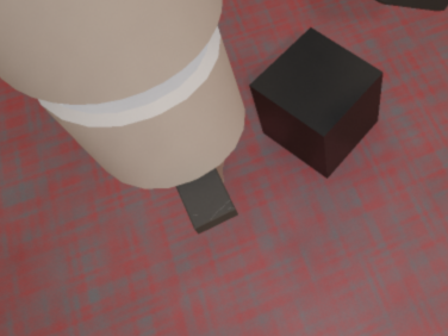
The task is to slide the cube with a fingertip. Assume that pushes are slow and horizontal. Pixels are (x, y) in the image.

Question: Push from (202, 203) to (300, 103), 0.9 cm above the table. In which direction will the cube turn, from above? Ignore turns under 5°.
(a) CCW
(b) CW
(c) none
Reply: b
